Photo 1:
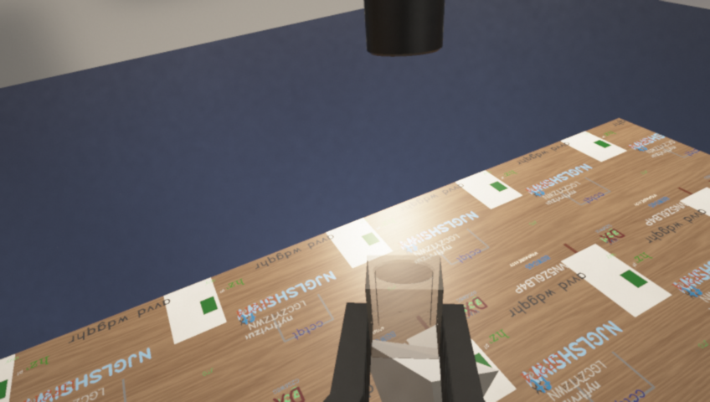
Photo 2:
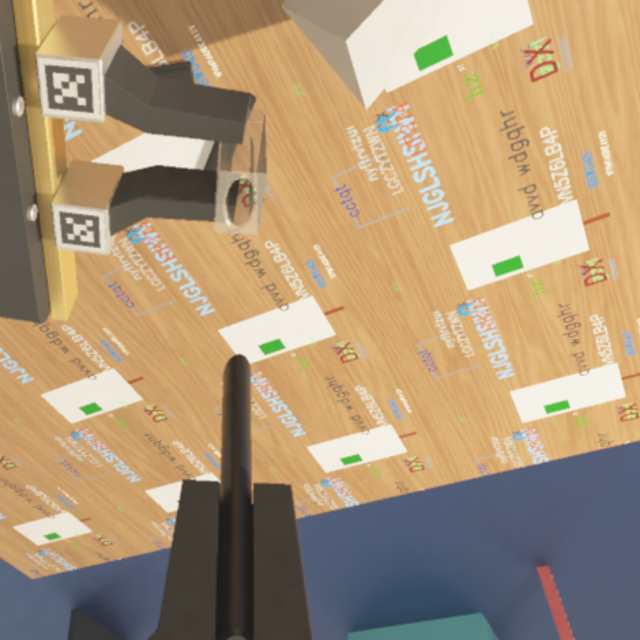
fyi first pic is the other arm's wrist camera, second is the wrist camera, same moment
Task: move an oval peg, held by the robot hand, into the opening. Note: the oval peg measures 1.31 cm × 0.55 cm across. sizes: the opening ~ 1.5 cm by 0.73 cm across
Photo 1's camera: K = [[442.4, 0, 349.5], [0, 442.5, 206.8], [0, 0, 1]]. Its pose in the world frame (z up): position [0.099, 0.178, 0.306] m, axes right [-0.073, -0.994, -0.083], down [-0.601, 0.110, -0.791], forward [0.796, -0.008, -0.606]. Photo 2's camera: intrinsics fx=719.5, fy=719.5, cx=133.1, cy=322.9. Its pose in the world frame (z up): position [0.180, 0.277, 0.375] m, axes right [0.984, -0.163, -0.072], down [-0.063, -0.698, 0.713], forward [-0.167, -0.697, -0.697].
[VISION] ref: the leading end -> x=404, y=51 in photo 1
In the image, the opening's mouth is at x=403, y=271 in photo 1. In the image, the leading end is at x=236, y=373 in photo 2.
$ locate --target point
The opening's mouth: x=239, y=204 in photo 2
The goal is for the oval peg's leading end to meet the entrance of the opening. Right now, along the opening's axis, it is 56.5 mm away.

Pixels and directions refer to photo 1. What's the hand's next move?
It's lined up and straight, so slide it straight in.

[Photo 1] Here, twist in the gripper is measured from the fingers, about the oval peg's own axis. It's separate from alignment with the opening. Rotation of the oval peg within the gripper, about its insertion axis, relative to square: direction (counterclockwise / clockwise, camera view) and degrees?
clockwise, 5°

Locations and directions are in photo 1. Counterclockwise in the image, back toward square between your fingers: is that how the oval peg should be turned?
Yes
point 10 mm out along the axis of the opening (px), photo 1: x=403, y=243
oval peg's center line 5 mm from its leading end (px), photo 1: x=404, y=22
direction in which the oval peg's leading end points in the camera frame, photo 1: [0.08, 0.77, 0.63]
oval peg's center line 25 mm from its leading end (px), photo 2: x=235, y=479
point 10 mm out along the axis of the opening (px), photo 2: x=239, y=228
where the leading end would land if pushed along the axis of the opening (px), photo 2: x=239, y=205
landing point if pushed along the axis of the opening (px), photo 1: x=405, y=271
